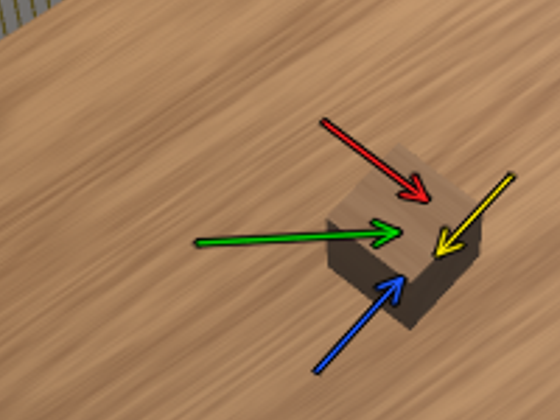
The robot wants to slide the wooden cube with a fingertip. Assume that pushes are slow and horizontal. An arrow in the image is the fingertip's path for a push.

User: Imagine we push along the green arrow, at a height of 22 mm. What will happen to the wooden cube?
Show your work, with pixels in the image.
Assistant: The push goes from (197, 243) to (396, 232).
In the image, it goes mostly right.
The center of mass is at (404, 236).
The push's line passes through the center of mass.
Pushing right, through the center of mass, slides it with almost no turn.
Answer: It slides along with almost no turn.
